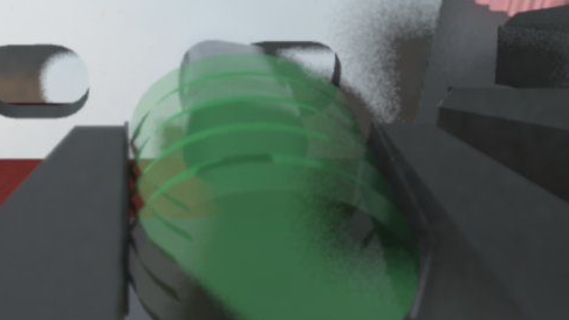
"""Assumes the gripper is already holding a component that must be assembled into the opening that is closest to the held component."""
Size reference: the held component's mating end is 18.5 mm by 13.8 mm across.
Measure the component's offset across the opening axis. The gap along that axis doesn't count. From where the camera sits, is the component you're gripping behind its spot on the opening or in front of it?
In front

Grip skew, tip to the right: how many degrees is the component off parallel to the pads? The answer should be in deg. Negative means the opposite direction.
1

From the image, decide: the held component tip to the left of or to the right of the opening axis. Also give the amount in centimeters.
left, 0.89 cm

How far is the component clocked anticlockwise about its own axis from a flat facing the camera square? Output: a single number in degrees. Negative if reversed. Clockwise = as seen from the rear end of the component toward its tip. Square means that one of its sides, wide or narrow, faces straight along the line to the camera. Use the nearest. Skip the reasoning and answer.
-23

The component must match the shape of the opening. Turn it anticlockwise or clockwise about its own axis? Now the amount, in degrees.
anticlockwise, 10°

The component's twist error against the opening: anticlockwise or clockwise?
The twist error is clockwise.

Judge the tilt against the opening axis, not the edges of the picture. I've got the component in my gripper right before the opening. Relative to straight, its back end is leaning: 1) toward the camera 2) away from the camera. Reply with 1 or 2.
1

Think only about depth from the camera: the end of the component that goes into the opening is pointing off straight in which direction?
Away from the camera

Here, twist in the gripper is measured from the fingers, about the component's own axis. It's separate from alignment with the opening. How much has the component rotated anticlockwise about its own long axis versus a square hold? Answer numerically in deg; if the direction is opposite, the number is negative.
-10

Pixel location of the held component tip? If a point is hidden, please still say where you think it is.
[229, 74]

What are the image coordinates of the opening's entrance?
[281, 80]

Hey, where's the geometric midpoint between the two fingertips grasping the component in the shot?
[245, 155]

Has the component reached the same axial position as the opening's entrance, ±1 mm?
yes

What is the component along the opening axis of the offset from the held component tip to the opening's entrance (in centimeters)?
0.09 cm

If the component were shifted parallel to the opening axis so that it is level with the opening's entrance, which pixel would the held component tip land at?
[228, 71]
